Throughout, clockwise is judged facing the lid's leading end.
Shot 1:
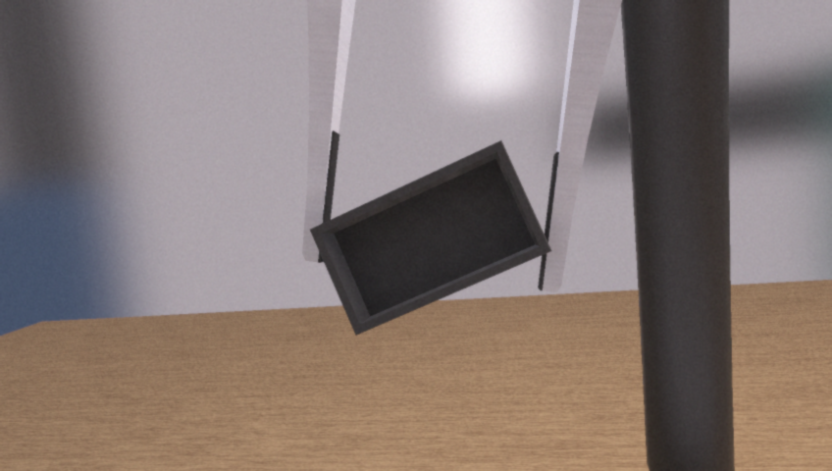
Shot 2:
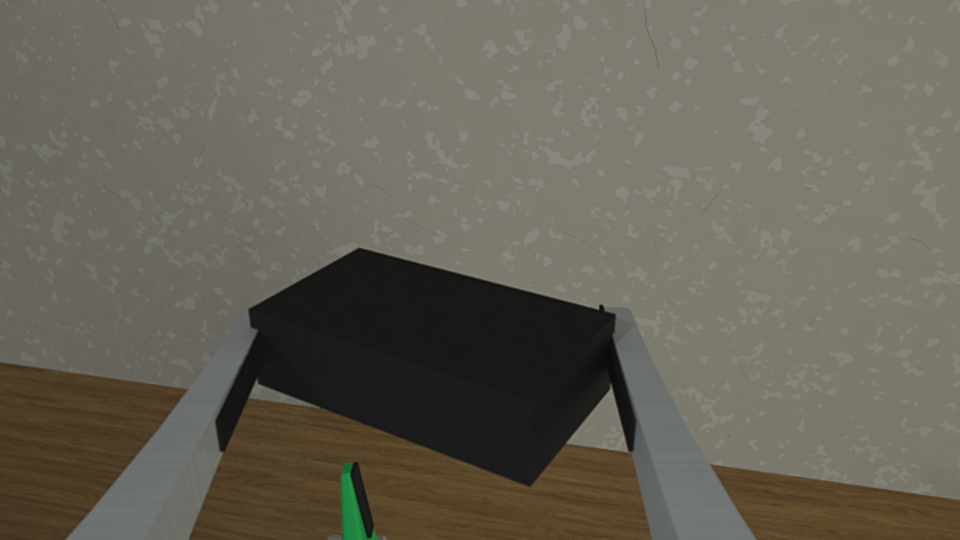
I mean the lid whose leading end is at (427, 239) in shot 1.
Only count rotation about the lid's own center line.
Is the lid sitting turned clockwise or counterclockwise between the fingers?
Counterclockwise
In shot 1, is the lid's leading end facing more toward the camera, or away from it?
Toward
